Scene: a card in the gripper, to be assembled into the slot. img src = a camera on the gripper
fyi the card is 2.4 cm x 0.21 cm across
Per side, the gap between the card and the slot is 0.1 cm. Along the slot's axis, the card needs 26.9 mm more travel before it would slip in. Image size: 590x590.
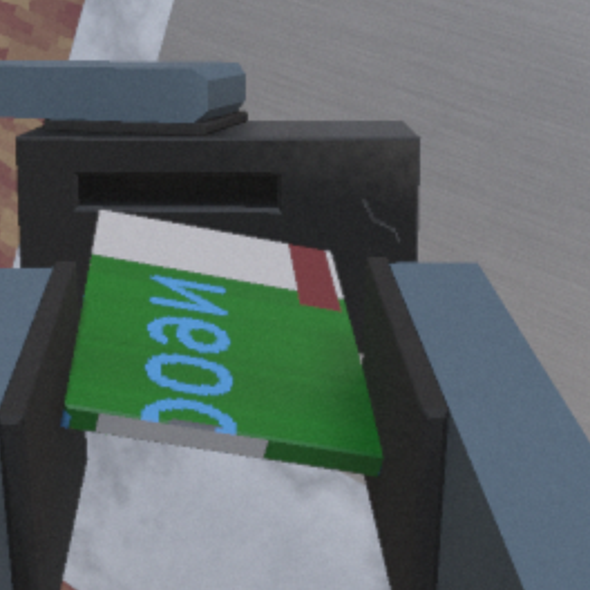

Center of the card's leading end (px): (214, 239)
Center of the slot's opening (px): (176, 192)
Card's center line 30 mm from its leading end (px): (224, 425)
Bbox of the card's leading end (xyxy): [96, 208, 330, 268]
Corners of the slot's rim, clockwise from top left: (77, 176), (277, 177), (277, 208), (77, 206)
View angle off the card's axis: 28 degrees
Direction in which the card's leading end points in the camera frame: [-0.04, -0.40, 0.92]
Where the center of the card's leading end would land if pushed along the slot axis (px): (231, 193)
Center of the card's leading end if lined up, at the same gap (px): (145, 237)

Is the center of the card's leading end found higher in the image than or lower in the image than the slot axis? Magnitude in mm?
Lower, 0.1 mm

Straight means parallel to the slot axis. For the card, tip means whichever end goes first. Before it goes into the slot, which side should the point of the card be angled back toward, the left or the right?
It should be angled back toward the right.

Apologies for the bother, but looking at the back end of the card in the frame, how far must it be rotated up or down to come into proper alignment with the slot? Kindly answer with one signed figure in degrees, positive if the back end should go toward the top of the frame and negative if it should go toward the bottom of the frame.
+15°

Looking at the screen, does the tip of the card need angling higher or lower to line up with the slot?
Lower

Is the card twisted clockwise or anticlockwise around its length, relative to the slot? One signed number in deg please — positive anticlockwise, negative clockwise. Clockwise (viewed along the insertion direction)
-13

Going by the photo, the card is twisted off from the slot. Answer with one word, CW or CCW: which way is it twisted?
CW

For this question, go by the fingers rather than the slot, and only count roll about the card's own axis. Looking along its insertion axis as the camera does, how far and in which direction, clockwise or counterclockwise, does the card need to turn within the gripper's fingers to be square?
It needs to turn 13° counterclockwise in the fingers.

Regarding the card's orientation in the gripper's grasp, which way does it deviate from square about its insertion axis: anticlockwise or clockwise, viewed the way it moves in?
Clockwise

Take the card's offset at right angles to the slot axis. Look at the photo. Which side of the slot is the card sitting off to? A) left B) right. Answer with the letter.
B

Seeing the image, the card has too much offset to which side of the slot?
The right
